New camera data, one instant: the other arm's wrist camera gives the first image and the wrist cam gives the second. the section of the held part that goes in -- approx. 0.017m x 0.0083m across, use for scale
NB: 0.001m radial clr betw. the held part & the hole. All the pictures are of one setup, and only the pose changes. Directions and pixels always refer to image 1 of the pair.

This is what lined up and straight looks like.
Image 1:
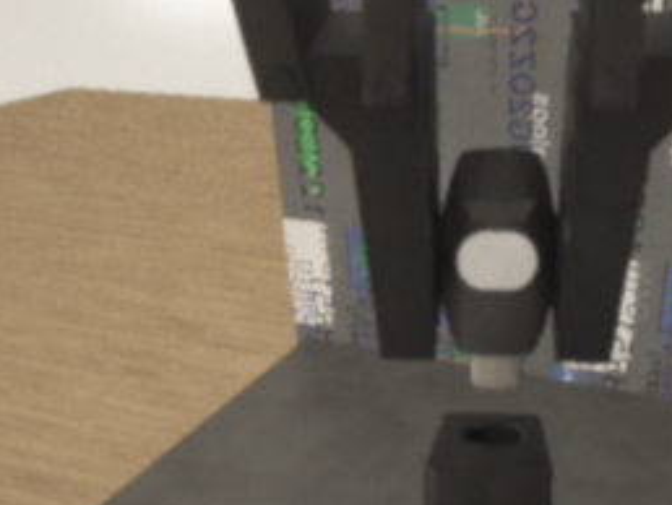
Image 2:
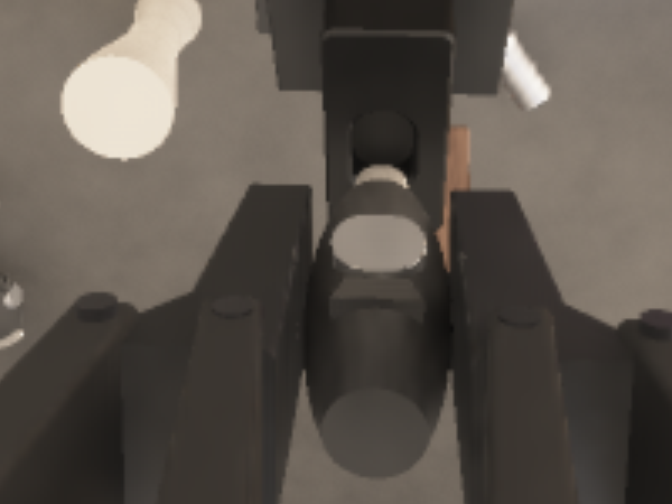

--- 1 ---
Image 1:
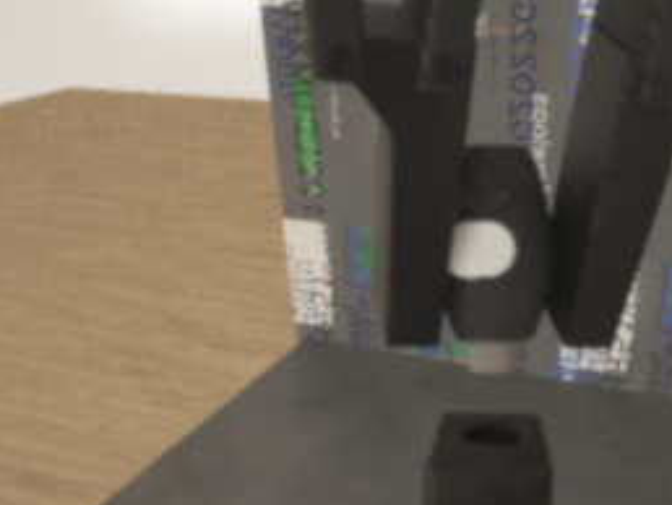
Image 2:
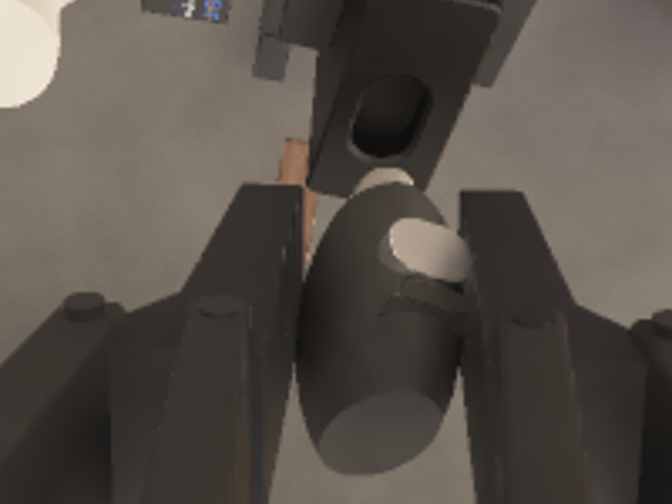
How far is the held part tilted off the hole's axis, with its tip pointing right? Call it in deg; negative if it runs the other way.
1.9
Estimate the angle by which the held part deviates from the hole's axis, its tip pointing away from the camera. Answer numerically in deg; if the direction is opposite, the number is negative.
-2.0
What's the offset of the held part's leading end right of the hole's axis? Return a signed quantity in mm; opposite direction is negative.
0.1
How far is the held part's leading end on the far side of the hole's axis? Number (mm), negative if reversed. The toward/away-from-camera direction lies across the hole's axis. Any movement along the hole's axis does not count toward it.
7.2
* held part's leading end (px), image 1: [495, 368]
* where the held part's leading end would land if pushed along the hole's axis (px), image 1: [494, 425]

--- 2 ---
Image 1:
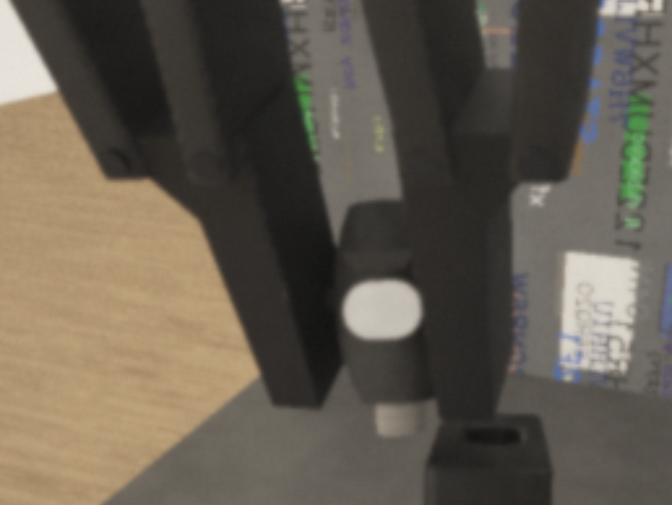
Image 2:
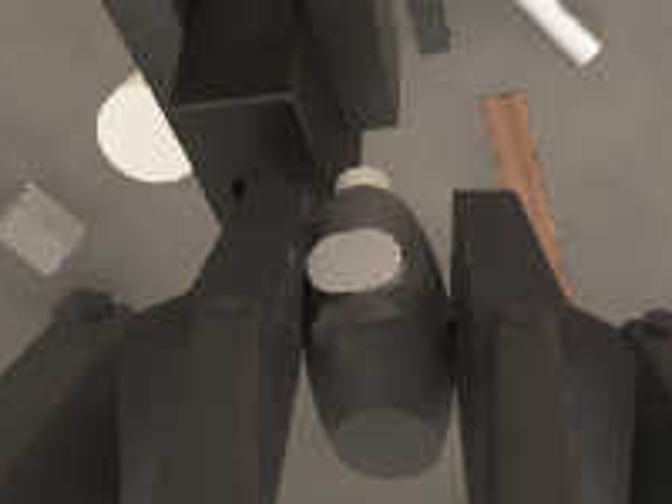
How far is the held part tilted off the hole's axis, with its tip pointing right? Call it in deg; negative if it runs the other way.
4.2
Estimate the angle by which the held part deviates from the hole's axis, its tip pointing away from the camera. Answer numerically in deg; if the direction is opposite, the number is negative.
-3.6
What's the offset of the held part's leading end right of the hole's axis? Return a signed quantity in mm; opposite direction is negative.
-16.9
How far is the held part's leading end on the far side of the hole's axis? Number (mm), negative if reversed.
-1.5
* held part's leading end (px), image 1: [403, 429]
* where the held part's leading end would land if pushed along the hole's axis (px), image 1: [403, 433]
